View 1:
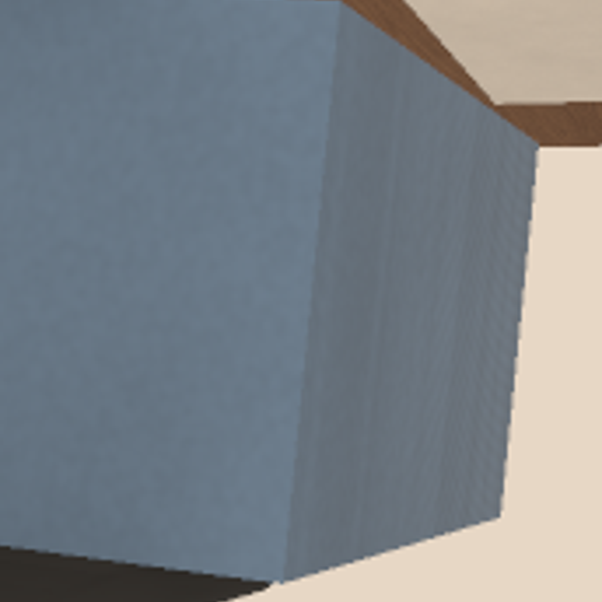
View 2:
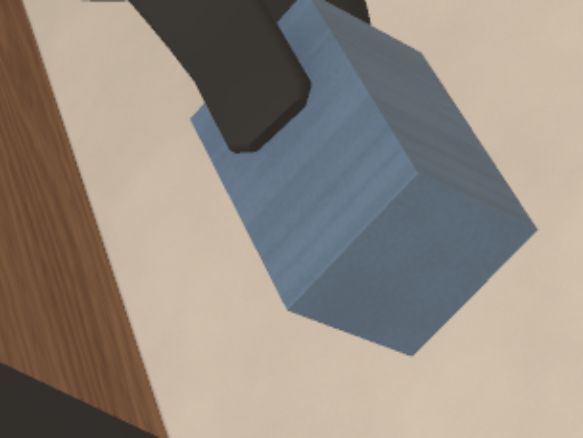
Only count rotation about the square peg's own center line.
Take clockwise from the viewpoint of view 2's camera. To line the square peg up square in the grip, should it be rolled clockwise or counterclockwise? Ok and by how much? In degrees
Clockwise, 6°
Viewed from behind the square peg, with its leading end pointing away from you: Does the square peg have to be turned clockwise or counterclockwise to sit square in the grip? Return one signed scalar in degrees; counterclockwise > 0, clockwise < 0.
+6
